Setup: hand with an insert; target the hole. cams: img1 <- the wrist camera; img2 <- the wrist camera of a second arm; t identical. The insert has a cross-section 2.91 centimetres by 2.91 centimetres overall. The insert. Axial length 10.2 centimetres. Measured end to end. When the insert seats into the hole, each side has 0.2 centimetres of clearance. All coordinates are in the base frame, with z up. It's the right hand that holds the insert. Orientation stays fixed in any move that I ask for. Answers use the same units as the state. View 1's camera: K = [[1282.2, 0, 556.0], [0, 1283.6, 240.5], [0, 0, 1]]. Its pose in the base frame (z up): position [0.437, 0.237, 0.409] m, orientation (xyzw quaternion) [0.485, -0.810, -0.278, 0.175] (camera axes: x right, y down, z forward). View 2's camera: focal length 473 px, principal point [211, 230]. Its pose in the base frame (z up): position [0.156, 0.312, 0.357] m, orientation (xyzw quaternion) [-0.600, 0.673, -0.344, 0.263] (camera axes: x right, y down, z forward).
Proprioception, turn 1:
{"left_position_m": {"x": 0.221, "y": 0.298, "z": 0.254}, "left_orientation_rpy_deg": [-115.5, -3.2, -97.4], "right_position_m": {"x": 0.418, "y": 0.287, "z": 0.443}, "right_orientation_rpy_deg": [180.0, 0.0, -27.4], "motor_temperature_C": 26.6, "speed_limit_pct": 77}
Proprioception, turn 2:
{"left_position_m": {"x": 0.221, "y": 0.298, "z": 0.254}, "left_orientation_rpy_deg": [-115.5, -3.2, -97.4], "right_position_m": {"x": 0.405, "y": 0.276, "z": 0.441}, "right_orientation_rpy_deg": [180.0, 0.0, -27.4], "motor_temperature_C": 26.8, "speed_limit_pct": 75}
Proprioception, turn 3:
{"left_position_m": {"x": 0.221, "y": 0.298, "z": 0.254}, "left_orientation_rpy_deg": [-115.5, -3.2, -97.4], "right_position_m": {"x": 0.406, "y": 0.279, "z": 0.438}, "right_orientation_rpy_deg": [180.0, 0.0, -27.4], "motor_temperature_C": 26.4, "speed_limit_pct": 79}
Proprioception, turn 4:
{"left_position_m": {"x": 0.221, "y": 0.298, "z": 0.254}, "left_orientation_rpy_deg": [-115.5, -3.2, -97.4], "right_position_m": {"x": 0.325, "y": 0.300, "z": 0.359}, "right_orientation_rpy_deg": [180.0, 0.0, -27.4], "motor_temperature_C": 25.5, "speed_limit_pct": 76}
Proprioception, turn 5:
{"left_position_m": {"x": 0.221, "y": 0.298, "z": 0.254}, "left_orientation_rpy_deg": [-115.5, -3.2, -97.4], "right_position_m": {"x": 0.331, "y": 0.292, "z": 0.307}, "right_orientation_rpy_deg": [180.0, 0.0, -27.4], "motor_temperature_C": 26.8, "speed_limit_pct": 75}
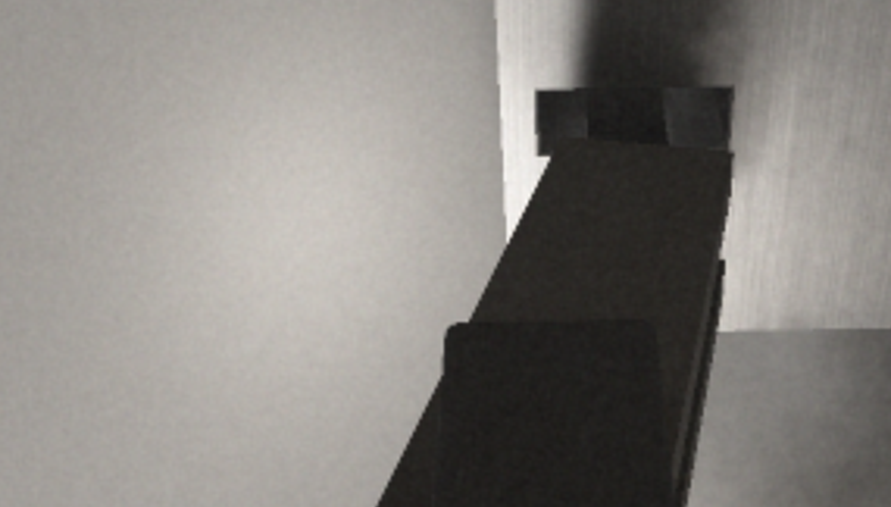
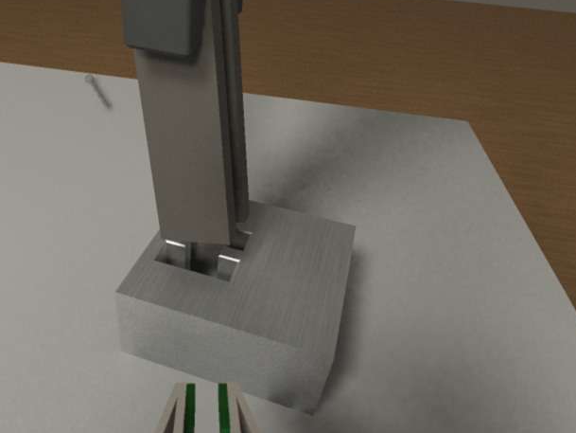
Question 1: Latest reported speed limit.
75%
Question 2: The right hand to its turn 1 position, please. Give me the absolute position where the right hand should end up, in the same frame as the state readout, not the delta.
{"x": 0.418, "y": 0.287, "z": 0.443}
